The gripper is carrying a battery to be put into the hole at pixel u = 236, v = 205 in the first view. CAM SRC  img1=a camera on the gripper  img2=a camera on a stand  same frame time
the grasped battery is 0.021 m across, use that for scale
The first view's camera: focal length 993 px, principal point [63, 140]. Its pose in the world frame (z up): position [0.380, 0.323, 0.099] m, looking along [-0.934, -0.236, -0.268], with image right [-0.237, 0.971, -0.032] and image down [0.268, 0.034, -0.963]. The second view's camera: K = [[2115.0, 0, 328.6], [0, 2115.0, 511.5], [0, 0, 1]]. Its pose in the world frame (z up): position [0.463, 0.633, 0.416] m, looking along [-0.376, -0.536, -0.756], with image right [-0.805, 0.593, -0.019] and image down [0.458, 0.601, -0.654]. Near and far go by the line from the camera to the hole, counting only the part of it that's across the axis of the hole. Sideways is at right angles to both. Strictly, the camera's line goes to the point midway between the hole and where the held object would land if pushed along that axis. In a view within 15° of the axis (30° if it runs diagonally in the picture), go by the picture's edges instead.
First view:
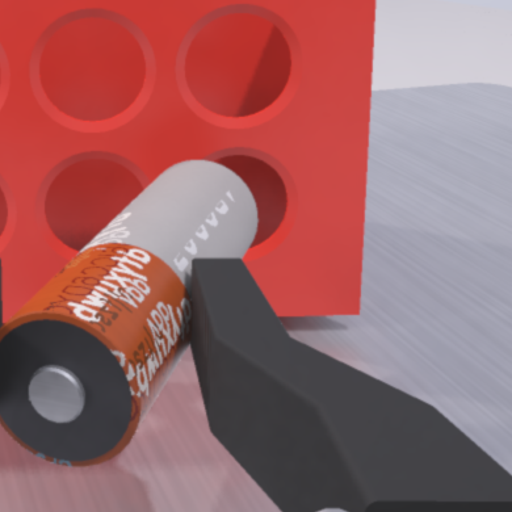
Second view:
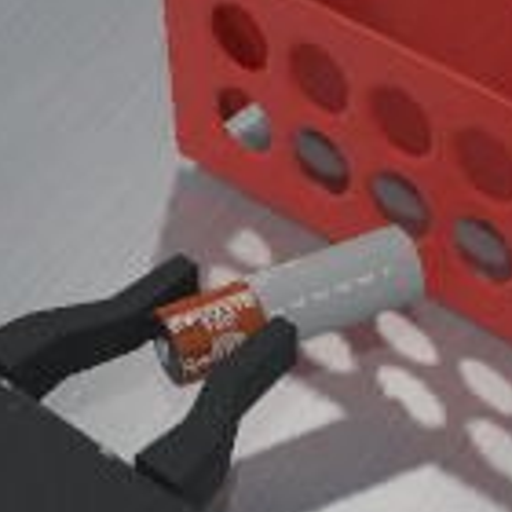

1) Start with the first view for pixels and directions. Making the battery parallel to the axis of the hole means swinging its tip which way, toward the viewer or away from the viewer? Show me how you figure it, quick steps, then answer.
Tip at [201, 213]
50 mm back along its center line: [112, 324]
If it were straight, that would be at [245, 337]
The difference has a component of 48.7 px toward the viewer
At about 6.61 px/mm, that's 48.7 / 6.61 = 7.4 mm
Its rear end leans asin(7.4 / 50) = 9° that way, so its tip points away from the viewer
Answer: toward

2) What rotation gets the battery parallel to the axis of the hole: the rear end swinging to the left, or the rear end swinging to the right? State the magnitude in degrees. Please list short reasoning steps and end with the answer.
Tip at [201, 213]
50 mm back along its center line: [112, 324]
If it were straight, that would be at [245, 337]
The difference has a component of 118.9 px to the left
At about 7.19 px/mm, that's 118.9 / 7.19 = 16.5 mm
Its rear end leans asin(16.5 / 50) = 19° that way, so its tip points to the right
Answer: 19 degrees right

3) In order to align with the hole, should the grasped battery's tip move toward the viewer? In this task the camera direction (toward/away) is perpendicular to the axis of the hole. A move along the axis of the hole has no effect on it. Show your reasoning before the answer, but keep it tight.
The first view: tip at [201, 213], hole at [236, 205]
The second view: tip at [405, 262], hole at [481, 254]
Let g be the gap along the axis, d the offset away from the first view's camera, and s the offset to the right in the first view
s ≈ -6.9 mm
In the first view it looks -1.3 mm out along the axis: 0.36 g + 0.93 d + 0.04 s = -1.3
In the second view it looks 16.6 mm out along the axis: 0.8 g + 0.35 d - 0.49 s = 16.6
Solving: g = 20.5 mm, d = -9.0 mm
Answer: no

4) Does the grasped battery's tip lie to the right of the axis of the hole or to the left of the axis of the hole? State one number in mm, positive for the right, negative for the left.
-6.9

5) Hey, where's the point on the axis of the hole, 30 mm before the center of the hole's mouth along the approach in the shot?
[263, 261]

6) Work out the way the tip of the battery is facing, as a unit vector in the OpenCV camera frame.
[0.38, -0.24, 0.89]

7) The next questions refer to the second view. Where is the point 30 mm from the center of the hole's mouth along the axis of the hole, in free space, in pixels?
[411, 313]

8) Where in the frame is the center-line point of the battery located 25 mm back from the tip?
[322, 292]

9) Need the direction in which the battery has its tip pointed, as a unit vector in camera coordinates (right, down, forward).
[0.88, -0.36, 0.31]

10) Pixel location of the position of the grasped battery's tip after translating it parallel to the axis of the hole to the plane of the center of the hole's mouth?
[453, 222]

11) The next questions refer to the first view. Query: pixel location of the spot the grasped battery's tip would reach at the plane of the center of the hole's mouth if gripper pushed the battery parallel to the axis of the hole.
[189, 180]

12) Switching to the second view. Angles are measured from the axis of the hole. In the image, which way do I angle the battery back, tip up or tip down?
Tip up

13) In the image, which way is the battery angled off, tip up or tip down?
Tip down

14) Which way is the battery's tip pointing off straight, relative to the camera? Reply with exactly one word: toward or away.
toward

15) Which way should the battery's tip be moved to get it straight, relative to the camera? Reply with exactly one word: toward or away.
away
